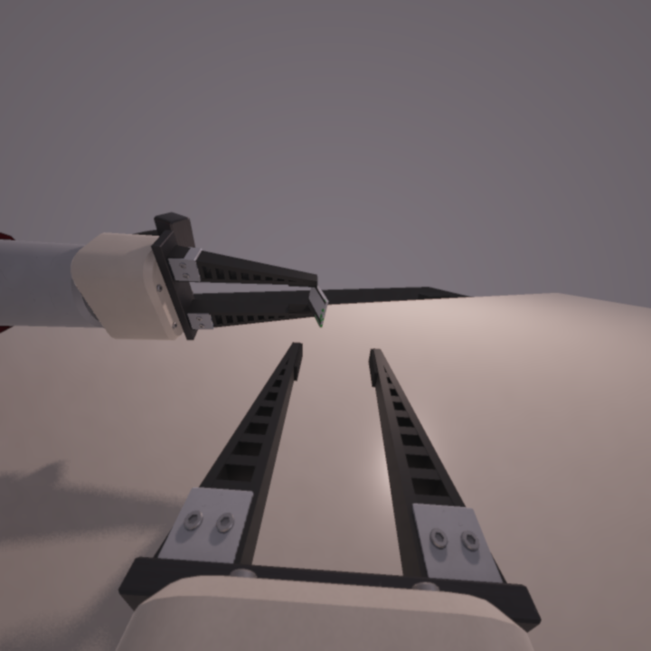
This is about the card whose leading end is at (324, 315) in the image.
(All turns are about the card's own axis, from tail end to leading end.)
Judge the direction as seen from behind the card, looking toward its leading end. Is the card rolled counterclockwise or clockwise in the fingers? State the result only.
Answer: Counterclockwise

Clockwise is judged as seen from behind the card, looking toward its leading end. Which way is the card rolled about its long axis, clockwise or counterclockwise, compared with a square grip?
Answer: Counterclockwise
